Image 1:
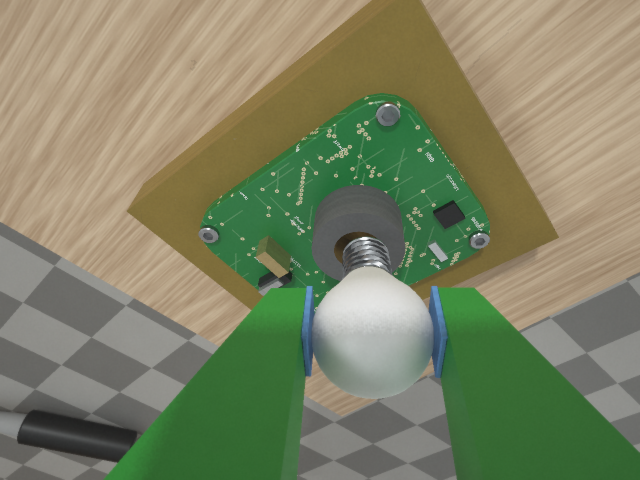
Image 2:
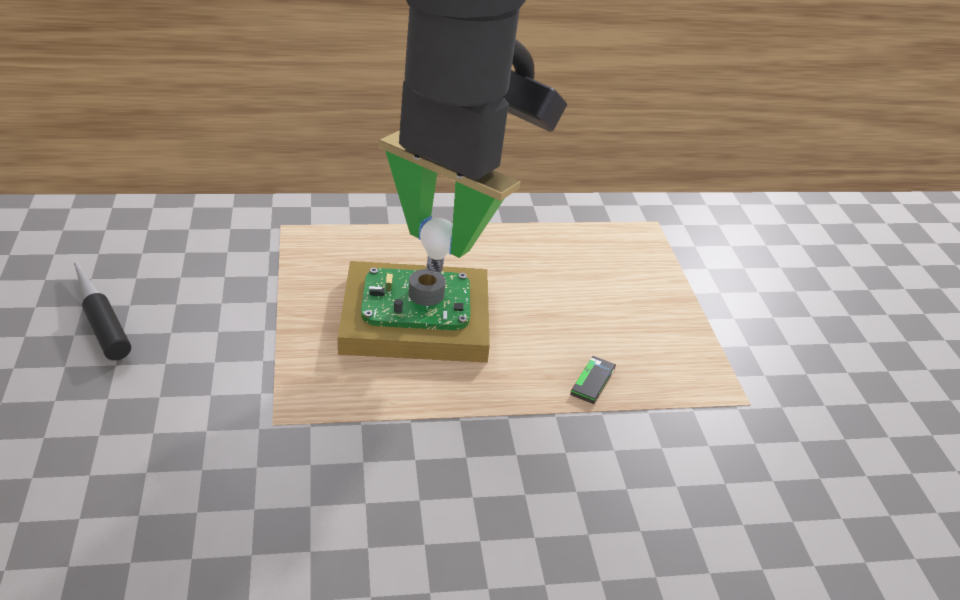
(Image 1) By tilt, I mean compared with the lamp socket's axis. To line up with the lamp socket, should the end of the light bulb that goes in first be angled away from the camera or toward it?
toward
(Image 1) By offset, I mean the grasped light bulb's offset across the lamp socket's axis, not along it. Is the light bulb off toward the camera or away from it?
toward
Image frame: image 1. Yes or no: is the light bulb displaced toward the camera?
Yes
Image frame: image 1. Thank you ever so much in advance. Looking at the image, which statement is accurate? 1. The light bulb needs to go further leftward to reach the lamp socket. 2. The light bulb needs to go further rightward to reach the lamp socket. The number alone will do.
1
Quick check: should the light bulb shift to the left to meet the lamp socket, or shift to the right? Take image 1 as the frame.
It should shift to the left.
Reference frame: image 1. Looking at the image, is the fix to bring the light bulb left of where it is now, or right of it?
The fix is to bring it left.
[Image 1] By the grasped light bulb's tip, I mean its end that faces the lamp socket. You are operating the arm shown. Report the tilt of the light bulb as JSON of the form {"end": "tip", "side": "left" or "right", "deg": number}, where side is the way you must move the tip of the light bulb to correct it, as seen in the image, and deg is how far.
{"end": "tip", "side": "right", "deg": 2}
